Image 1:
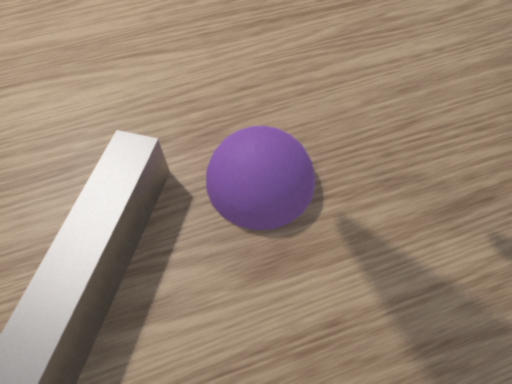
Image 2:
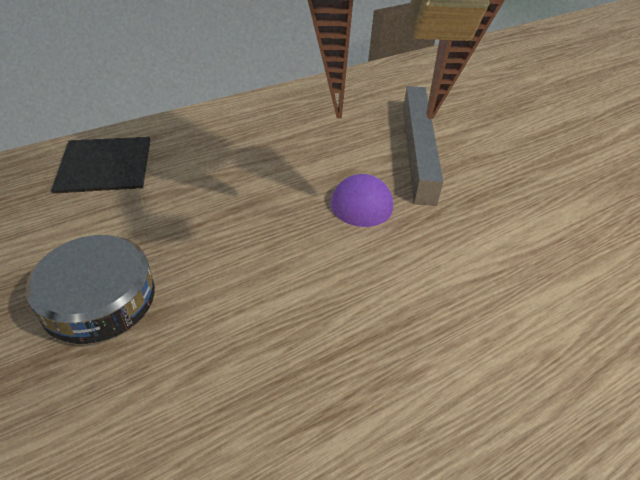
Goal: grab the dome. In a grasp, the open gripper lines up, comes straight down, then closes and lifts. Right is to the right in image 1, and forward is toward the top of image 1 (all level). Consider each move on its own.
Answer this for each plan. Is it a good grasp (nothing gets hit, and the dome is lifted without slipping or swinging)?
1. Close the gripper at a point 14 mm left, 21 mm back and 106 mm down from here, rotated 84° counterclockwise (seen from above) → No
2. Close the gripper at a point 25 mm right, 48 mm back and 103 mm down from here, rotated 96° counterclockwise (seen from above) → No
